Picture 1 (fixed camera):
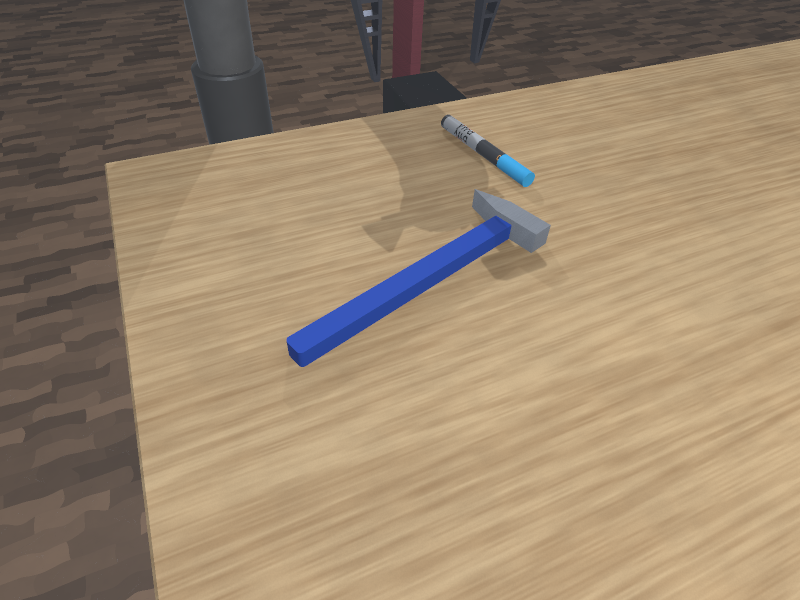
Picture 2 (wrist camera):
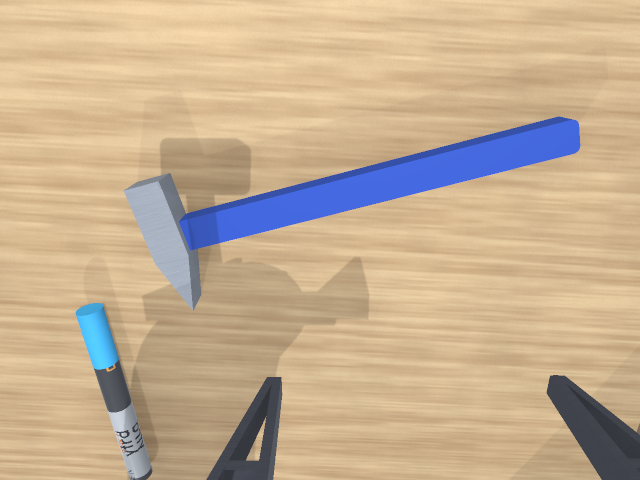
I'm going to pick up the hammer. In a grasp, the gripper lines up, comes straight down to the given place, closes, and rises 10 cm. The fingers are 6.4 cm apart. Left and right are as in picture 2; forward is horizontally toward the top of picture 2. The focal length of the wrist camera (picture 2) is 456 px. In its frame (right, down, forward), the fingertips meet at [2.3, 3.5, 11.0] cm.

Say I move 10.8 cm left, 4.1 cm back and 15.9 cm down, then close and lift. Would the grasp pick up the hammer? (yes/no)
yes
